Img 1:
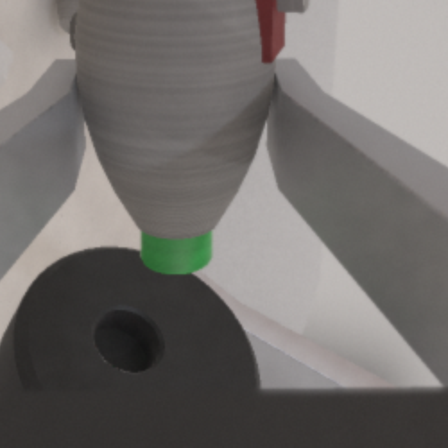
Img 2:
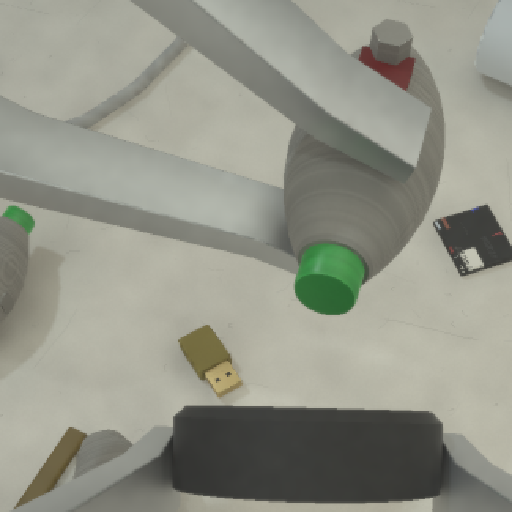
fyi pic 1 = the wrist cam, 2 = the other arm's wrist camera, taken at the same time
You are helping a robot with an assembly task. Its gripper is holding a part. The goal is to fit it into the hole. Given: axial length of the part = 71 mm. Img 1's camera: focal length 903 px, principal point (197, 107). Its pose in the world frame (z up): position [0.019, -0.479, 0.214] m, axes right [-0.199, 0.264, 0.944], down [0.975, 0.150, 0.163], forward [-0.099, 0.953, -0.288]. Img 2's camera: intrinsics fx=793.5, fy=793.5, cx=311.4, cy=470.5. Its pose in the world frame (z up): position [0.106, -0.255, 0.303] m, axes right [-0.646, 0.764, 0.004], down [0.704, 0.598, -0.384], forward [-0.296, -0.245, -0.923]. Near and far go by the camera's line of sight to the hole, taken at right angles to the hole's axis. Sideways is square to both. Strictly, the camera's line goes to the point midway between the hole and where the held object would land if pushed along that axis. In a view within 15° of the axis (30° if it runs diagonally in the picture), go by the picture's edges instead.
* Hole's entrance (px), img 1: (128, 338)
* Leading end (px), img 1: (176, 257)
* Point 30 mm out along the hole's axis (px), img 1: (189, 248)
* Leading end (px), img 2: (324, 295)
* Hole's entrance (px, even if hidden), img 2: (307, 409)
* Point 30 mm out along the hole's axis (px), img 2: (310, 261)
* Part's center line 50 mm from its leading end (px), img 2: (374, 128)
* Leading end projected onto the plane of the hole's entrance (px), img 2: (321, 409)
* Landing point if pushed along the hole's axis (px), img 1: (130, 326)
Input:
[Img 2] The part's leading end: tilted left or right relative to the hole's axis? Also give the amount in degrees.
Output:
Left, 13°
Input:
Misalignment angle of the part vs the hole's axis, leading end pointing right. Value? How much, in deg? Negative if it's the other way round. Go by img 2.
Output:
-13
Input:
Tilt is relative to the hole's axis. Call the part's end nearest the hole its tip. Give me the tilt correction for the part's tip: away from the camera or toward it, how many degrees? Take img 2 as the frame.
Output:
Away from the camera, 30°
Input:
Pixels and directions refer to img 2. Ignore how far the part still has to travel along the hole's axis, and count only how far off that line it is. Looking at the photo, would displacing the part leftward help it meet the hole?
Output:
Yes
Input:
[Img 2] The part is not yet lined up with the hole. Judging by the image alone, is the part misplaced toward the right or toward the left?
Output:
Toward the right
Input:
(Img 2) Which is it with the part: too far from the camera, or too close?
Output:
Too far from the camera, 1 mm.
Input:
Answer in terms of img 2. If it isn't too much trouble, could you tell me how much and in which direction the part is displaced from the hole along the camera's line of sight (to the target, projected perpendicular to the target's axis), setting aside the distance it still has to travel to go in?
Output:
1 mm away from the camera
